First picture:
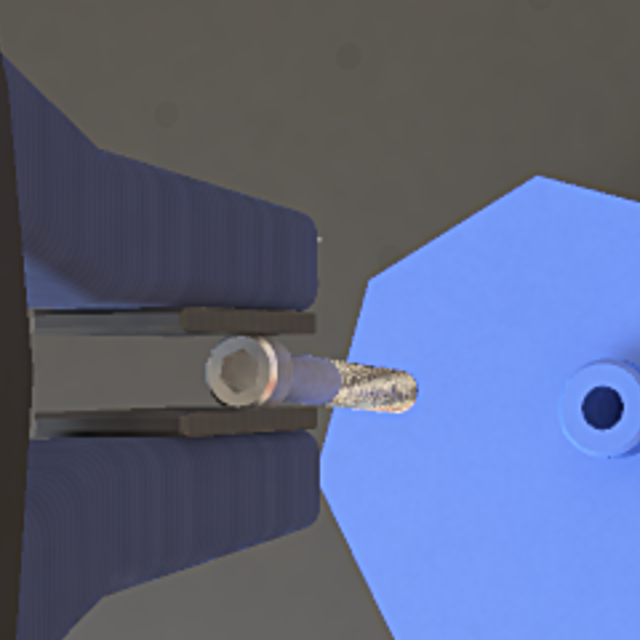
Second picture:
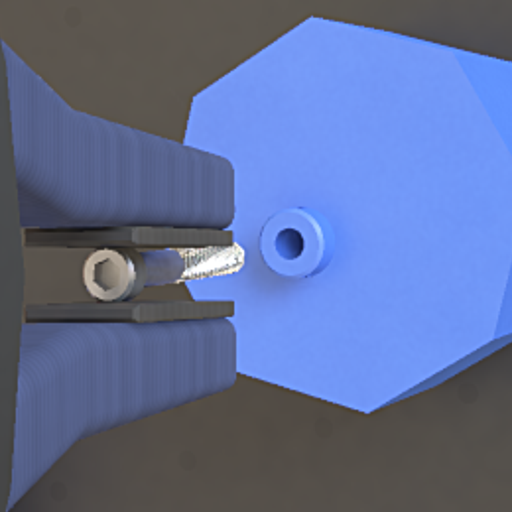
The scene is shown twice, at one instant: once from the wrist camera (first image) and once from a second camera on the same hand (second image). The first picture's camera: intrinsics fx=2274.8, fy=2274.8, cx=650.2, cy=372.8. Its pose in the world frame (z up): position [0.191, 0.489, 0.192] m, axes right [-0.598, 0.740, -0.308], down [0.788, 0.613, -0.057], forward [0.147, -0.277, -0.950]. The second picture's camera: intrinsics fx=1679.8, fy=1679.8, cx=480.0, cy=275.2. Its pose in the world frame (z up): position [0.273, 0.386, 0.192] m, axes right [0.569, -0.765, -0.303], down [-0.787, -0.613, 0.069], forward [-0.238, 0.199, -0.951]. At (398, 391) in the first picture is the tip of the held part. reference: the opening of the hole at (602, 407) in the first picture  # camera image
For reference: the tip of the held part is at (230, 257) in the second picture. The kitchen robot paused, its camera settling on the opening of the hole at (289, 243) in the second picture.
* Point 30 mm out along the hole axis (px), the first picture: (450, 388)
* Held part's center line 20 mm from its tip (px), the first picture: (257, 373)
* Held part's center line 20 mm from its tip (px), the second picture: (120, 272)
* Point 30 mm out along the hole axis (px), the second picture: (153, 260)
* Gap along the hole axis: 25.7 mm
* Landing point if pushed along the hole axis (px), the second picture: (337, 243)
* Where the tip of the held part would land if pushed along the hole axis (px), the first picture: (535, 408)
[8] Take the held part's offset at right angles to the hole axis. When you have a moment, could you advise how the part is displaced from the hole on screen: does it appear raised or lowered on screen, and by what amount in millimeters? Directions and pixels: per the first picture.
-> Lowered, 0.7 mm
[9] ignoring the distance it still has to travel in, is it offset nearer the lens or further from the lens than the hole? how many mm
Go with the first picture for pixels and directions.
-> further from the lens, 5.5 mm
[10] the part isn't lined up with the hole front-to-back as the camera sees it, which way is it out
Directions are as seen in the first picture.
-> back, away from the camera
